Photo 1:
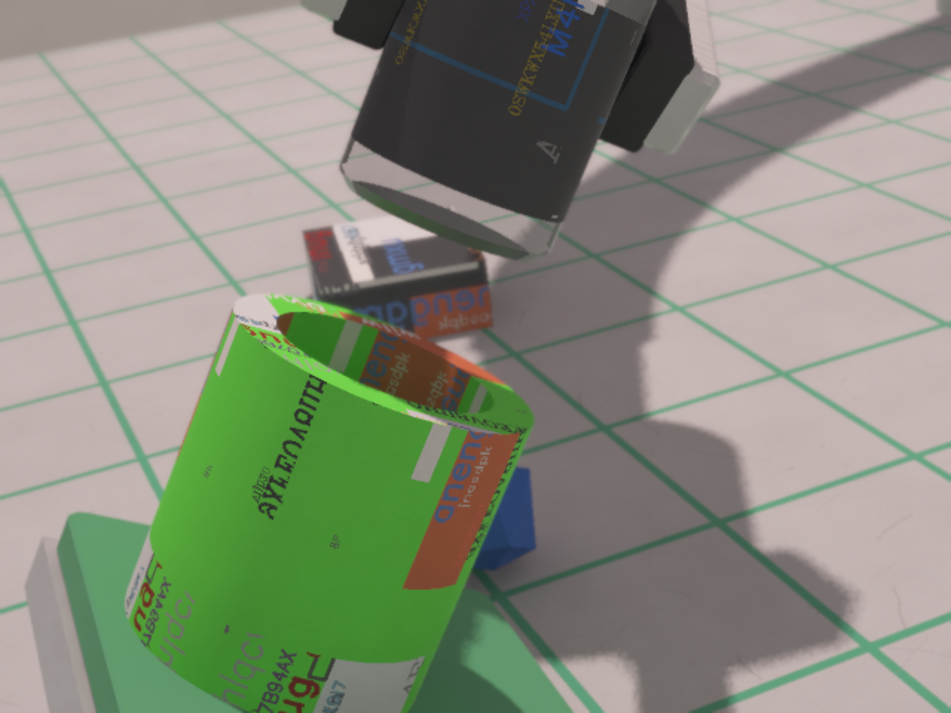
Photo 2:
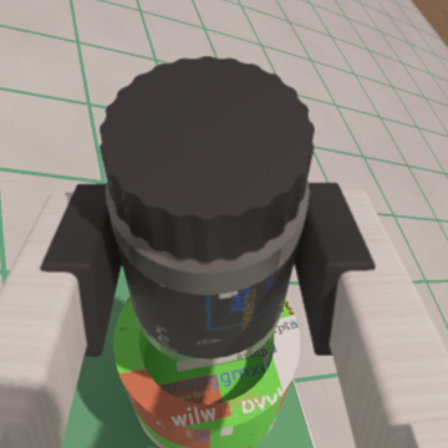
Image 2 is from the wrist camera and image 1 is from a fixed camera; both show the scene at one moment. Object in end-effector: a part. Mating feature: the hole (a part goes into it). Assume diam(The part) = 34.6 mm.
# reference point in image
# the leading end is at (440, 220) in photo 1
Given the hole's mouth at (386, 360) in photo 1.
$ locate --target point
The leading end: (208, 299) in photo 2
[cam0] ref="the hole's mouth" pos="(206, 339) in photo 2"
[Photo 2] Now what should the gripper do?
It's lined up and straight, so slide it straight in.
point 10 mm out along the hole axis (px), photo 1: (409, 302)
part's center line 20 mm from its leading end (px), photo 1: (490, 96)
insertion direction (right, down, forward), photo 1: [-0.37, 0.90, 0.22]
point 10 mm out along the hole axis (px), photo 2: (206, 324)
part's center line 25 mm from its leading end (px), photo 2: (207, 244)
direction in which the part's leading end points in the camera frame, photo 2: [0.01, 0.63, 0.78]
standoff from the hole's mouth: 23.7 mm
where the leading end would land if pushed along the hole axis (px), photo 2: (208, 337)
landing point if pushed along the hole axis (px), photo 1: (384, 360)
